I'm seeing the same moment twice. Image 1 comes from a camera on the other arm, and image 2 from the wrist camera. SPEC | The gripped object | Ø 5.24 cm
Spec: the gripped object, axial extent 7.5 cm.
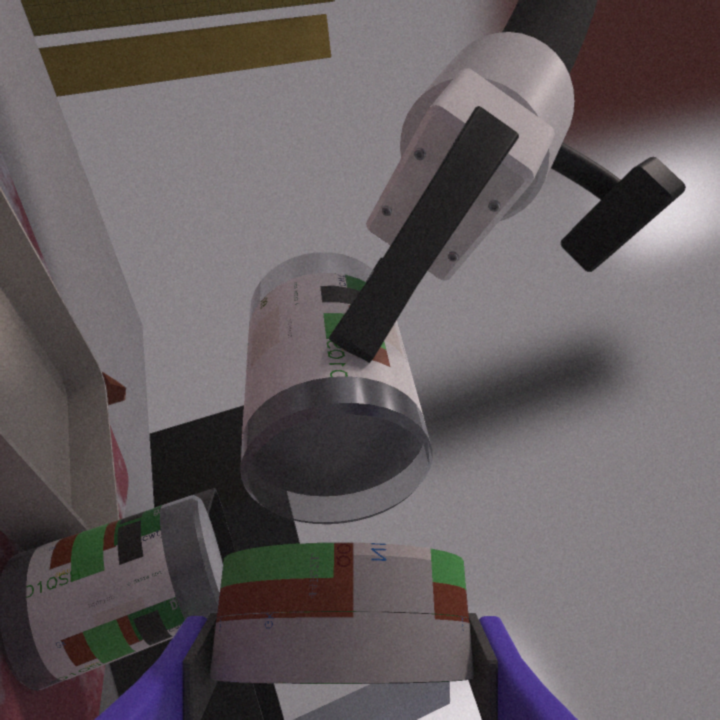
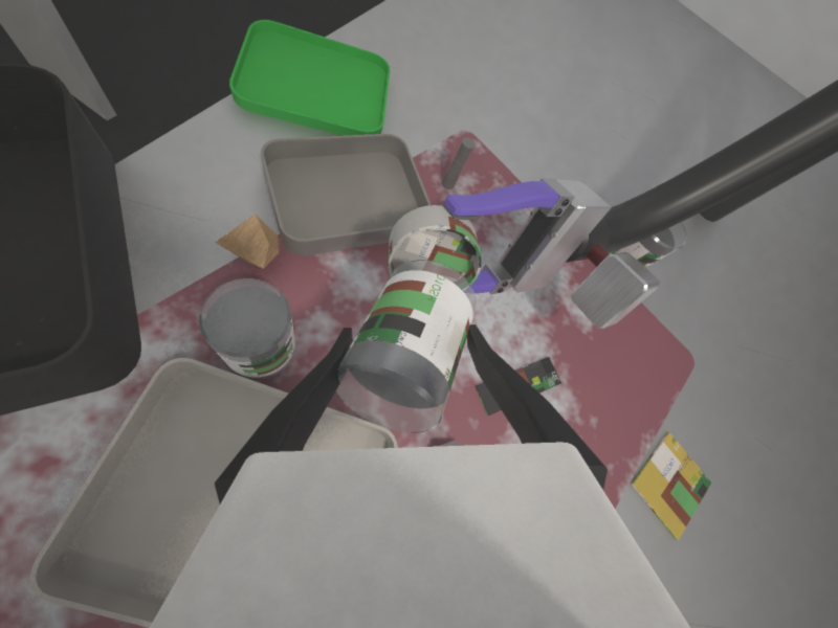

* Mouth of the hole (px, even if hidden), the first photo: x=344, y=564
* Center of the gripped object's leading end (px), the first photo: x=339, y=475
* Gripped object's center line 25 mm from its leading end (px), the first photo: x=331, y=408
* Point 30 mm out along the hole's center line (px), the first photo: x=345, y=447
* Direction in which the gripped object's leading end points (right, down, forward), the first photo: [0.12, 0.66, -0.74]
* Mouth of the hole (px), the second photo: x=434, y=267
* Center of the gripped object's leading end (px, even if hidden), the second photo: x=432, y=294
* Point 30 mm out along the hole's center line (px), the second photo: x=438, y=301
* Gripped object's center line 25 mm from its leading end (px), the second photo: x=419, y=324
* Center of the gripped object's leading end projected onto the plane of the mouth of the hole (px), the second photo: x=430, y=268
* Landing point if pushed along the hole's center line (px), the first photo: x=337, y=565
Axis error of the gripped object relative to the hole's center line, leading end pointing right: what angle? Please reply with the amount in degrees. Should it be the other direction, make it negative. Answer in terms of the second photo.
20
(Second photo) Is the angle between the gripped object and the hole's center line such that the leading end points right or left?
Right
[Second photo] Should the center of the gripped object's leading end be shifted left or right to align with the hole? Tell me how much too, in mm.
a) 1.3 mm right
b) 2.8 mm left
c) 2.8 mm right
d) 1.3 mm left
c
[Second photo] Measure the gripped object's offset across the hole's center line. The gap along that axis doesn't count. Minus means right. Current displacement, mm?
2.8 mm
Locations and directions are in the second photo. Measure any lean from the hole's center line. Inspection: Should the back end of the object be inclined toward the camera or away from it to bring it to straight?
The back end should be inclined 2° away from the camera.
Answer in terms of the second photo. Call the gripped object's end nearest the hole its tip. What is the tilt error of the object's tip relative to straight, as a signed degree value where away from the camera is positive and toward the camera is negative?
+2°
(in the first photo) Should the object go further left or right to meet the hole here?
right
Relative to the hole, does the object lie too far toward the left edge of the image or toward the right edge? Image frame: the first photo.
It lies too far toward the left edge.
